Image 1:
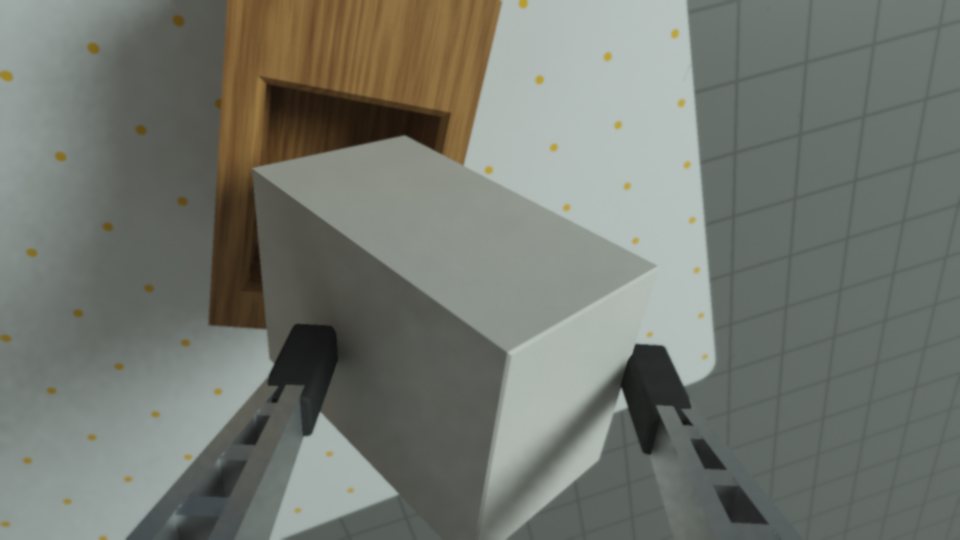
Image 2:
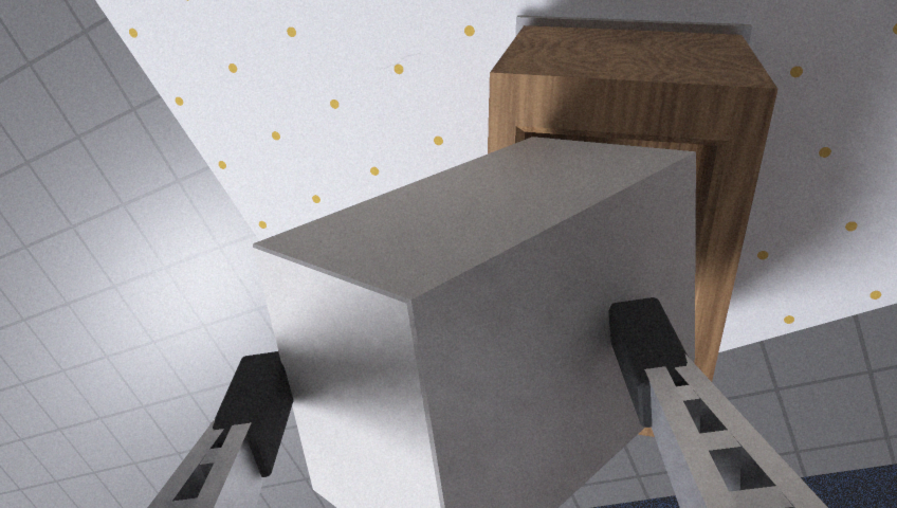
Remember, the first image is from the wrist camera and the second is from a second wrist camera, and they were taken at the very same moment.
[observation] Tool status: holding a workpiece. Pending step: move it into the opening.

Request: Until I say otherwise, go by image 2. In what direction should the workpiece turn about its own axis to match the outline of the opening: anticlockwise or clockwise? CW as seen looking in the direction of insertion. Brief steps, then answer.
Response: Across its leading end, its midline runs from x=607, y=145 to x=616, y=352
Matched to the opening, that would run from x=625, y=148 to x=601, y=346
So it's rolled about 10° anticlockwise
=> Clockwise

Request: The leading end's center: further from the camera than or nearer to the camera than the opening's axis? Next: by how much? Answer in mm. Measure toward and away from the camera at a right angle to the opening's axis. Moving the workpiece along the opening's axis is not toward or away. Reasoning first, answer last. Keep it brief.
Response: Image 2: leading end at x=612, y=255, opening at x=605, y=247
Image 1: leading end at x=335, y=247, opening at x=342, y=204
Let g be the gap along the axis, d the offset away from image 2's camera, and s the offset to the right in image 2
s ≈ 1.7 mm
In image 2 it looks 1.7 mm out along the axis: 0.46 g + 0.89 d - 0.01 s = 1.7
In image 1 it looks 10.8 mm out along the axis: 0.38 g - 0.91 d - 0.16 s = 10.8
Solving: g = 15.1 mm, d = -5.9 mm
=> Nearer, 5.9 mm

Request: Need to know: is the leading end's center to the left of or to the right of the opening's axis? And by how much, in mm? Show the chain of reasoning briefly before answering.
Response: Leading end at x=612, y=255, opening at x=605, y=247
Gap along the axis ≈ 15.1 mm
Pushed straight in, it lands at x=613, y=227
Its miss has a component of 6.9 px to the right
Scale that way ≈ 4.04 px/mm
Offset = 6.9 / 4.04 = 1.7 mm
=> Right, 1.7 mm

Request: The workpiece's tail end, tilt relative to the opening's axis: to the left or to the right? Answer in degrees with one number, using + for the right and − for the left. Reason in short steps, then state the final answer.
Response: Leading end at x=612, y=255
50 mm back along its center line: x=462, y=346
If it were straight, that would be at x=604, y=390
The difference has a component of 147.9 px to the left
At about 5.56 px/mm, that's 147.9 / 5.56 = 26.6 mm
Its tail end leans asin(26.6 / 50) = 32° that way, so its leading end points to the right
=> -32

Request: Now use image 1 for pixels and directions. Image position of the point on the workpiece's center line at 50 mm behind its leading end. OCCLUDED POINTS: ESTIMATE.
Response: x=468, y=346

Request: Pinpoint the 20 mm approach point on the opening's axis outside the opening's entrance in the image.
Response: x=345, y=235

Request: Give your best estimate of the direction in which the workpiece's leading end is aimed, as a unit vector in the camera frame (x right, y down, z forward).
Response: [-0.70, -0.45, 0.56]

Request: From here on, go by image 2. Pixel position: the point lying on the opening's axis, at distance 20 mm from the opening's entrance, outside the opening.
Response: x=602, y=286

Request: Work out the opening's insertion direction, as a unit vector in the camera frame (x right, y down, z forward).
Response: [0.23, -0.46, 0.86]

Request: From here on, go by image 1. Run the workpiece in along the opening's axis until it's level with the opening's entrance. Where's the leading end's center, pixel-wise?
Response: x=334, y=223
